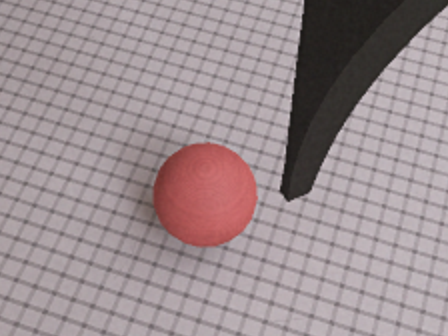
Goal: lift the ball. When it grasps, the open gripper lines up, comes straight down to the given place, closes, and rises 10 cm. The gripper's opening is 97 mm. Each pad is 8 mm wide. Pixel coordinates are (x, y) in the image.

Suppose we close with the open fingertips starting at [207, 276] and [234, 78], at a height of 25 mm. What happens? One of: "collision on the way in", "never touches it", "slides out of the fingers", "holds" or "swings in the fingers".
holds
